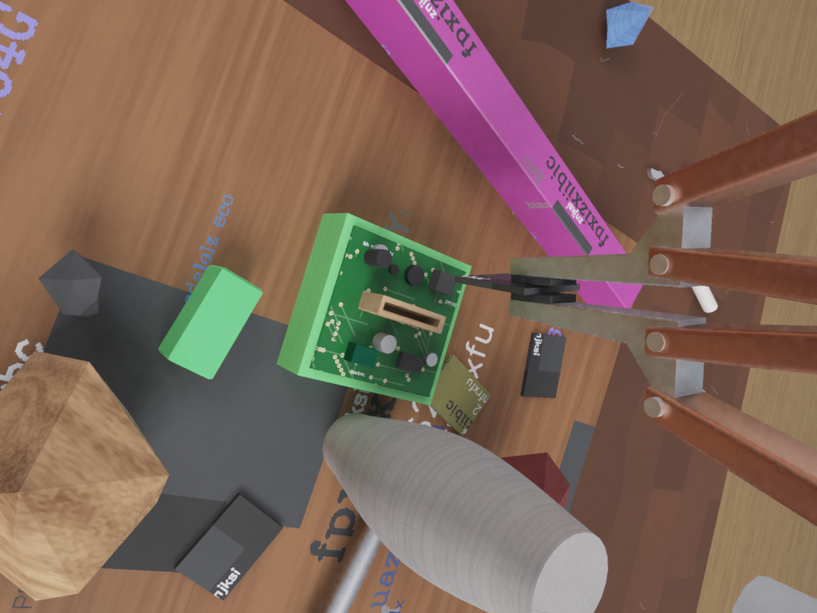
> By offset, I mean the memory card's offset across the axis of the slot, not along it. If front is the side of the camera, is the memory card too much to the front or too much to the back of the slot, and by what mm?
Too much to the back, 15 mm.

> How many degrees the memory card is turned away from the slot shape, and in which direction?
20° counterclockwise

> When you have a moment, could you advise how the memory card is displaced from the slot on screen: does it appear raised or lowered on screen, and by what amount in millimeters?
Raised, 17 mm

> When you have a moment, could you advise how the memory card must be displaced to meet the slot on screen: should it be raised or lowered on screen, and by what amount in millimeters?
Lowered, 17 mm

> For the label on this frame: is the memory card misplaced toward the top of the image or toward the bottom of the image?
Top

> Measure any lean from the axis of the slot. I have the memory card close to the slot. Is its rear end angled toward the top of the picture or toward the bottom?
Bottom

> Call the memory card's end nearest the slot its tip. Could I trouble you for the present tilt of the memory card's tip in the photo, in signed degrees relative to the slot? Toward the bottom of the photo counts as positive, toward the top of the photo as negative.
-2°

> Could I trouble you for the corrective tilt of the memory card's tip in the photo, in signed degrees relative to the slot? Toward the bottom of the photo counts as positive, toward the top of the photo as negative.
+2°
